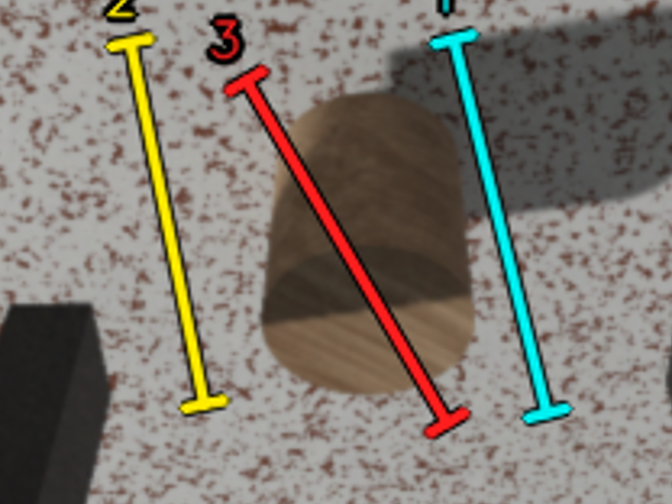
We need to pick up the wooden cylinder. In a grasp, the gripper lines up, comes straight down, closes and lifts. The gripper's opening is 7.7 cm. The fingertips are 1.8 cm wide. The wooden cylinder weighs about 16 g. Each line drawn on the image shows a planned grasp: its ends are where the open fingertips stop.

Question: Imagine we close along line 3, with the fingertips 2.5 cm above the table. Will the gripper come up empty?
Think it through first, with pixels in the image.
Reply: Open fingertips: [246, 80] and [447, 422]
Way in: clear.
The fingers overlap it by 1.0 cm from their tips.
Width at the pads: 3.0 cm
Once gripped, the pads press on it head-on.
Weight: about 16 g
Center of mass: [368, 238], 0.2 cm horizontally from the middle of where it's gripped
The pads can hold that.
Answer: No.
